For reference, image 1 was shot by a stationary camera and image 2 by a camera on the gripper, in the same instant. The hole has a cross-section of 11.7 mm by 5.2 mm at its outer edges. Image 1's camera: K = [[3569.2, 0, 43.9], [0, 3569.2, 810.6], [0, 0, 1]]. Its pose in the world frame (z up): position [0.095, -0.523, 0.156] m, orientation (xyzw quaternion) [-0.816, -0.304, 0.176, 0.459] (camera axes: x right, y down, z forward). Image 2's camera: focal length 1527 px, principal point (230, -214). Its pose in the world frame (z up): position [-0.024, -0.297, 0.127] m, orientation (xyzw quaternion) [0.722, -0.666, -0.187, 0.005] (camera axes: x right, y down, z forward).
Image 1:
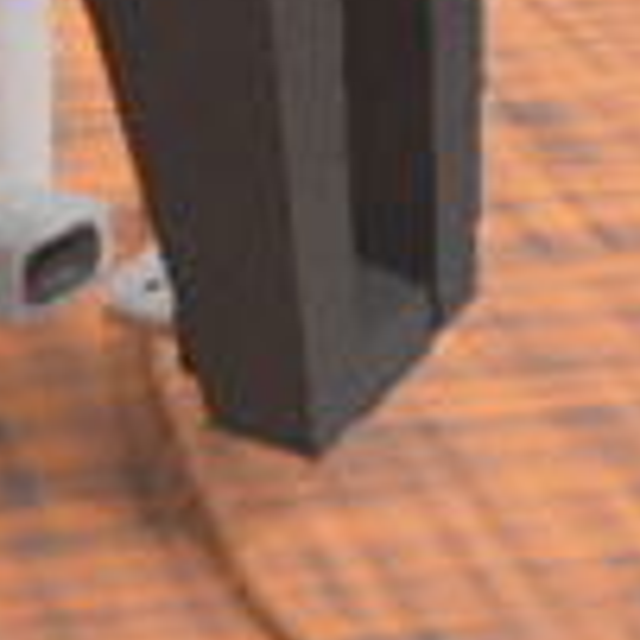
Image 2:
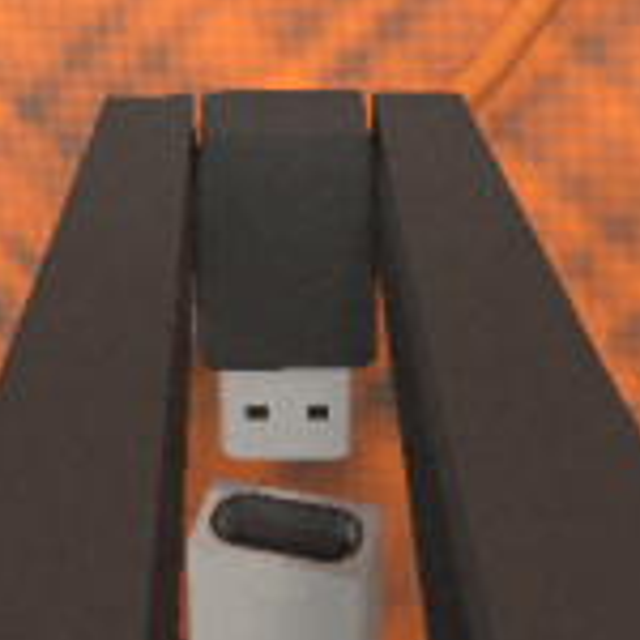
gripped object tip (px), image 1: (132, 280)
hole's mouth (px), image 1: (61, 264)
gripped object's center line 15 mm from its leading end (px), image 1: (261, 316)
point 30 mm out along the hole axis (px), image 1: (318, 337)
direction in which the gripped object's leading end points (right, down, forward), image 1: [-0.79, -0.31, 0.52]
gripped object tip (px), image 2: (287, 442)
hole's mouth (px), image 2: (285, 526)
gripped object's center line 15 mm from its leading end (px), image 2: (285, 280)
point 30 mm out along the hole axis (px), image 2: (282, 206)
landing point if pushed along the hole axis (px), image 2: (287, 532)
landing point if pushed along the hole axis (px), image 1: (59, 259)
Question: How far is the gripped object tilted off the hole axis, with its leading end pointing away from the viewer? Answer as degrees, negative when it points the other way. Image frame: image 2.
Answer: 0.0
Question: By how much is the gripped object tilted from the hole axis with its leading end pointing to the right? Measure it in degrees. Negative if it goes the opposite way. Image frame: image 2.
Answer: 0.0
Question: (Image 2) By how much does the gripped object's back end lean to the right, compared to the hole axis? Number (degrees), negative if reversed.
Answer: 0.0
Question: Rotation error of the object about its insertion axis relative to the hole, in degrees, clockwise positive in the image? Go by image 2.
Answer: -14.8
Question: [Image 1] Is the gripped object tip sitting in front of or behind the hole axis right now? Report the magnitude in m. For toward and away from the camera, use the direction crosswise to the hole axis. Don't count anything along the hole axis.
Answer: in front, 0.001 m
